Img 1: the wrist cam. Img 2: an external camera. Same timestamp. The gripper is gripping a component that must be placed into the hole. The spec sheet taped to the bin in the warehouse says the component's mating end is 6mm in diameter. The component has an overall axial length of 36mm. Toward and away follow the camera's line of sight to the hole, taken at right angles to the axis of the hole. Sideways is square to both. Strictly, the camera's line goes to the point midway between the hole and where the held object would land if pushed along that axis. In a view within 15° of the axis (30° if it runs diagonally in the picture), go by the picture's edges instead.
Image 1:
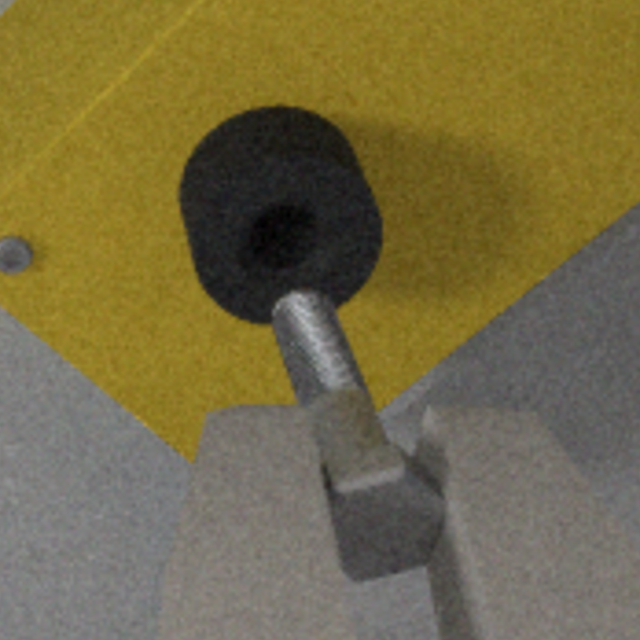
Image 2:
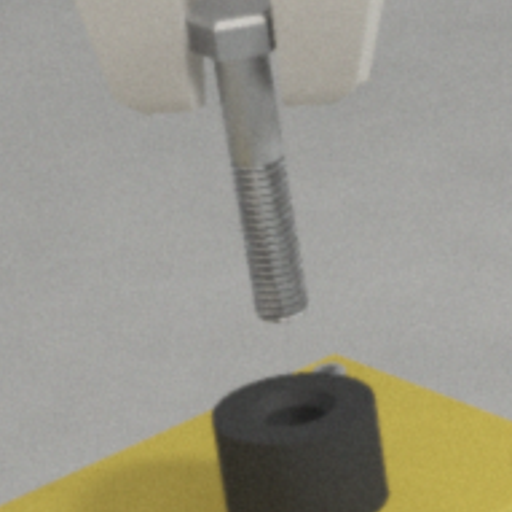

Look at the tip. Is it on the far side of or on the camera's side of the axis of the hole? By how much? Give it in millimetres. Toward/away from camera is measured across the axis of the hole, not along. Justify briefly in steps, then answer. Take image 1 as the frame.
Image 1: tip at (302, 316), hole at (287, 243)
Image 2: tip at (282, 311), hole at (293, 407)
Let g be the gap along the axis, d the offset away from image 1's camera, and s the offset to the right in image 1
s ≈ -0.8 mm
In image 1 it looks 6.7 mm out along the axis: 0.48 g + 0.88 d = 6.7
In image 2 it looks 10.5 mm out along the axis: 0.91 g + 0.41 d - 0.08 s = 10.5
Solving: g = 10.7 mm, d = 1.8 mm
=> Far side, 1.8 mm
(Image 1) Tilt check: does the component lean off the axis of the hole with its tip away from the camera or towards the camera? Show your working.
If it were straight, the component would be seen about 31° from end-on
It's seen about 28° from end-on
Its rear end leans 31 - 28 = 3° towards the camera, so its tip points away from the camera
=> Away
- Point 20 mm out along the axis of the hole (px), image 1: (323, 349)
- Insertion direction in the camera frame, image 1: [0.00, -0.56, 0.83]
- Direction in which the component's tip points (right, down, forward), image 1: [0.00, -0.51, 0.86]
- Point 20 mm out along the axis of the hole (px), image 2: (267, 239)
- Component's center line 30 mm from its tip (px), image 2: (240, 56)
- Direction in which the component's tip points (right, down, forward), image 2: [0.05, 0.84, 0.54]
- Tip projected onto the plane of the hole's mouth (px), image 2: (296, 399)
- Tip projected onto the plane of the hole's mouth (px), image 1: (284, 262)
